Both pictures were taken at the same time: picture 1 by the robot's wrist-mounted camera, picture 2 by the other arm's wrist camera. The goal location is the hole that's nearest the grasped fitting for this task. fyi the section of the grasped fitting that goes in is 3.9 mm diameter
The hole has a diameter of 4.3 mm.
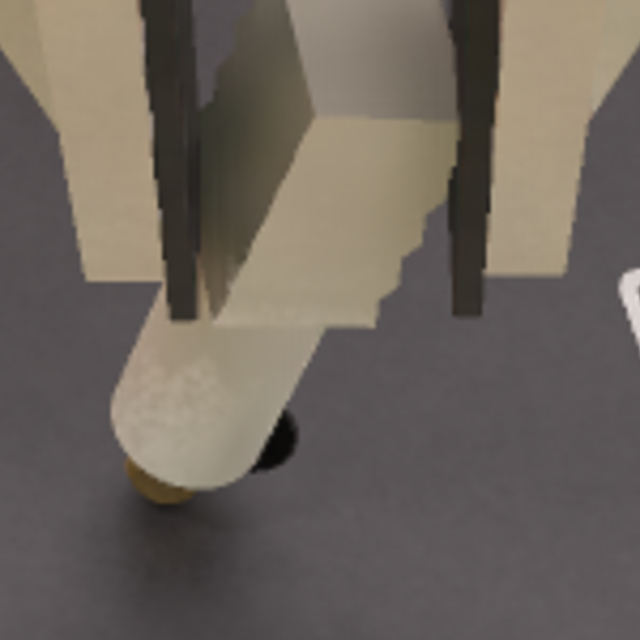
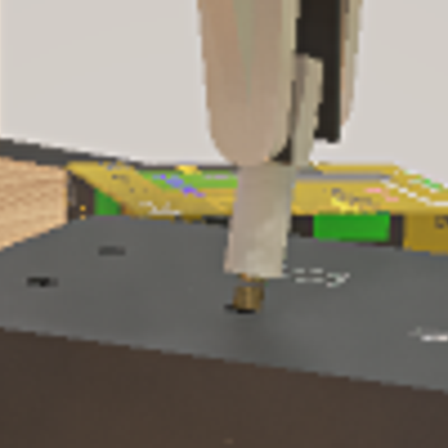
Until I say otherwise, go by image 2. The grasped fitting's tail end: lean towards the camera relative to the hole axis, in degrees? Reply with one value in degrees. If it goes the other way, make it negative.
-10
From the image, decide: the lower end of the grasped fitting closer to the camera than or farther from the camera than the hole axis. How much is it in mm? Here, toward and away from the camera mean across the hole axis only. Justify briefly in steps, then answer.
Image 2: tip at (247, 308), hole at (241, 308)
Image 1: tip at (163, 471), hole at (251, 432)
Let g be the gap along the axis, d the offset away from image 2's camera, and s the offset to the right in image 2
s ≈ 0.7 mm
In image 2 it looks 0.1 mm out along the axis: 0.97 g + 0.23 d = 0.1
In image 1 it looks -4.0 mm across the axis (right is positive): 0.78 d + 0.62 s = -4.0
Solving: g = 1.5 mm, d = -5.7 mm
Final answer: 5.7 mm closer
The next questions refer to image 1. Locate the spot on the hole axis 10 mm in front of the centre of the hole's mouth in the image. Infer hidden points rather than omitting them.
(270, 316)
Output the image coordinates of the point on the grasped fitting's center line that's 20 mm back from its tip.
(281, 229)
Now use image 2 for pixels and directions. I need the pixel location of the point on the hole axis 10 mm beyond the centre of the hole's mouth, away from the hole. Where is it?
(245, 235)
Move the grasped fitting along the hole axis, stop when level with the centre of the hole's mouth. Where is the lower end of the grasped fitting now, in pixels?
(246, 318)
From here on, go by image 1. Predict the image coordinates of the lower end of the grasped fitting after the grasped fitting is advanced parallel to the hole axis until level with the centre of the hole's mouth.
(161, 487)
